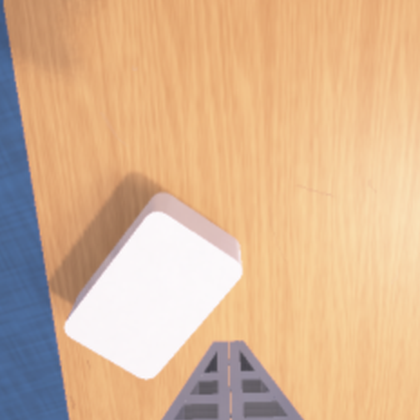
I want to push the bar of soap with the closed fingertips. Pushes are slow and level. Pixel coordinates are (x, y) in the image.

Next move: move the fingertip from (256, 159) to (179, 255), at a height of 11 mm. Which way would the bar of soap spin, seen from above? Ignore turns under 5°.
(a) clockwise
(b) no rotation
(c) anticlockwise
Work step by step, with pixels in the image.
In the image, it goes mostly down.
The center of mass is at (154, 287).
The push's line passes through the center of mass.
Pushing down, through the center of mass, slides it with almost no turn.
Answer: b
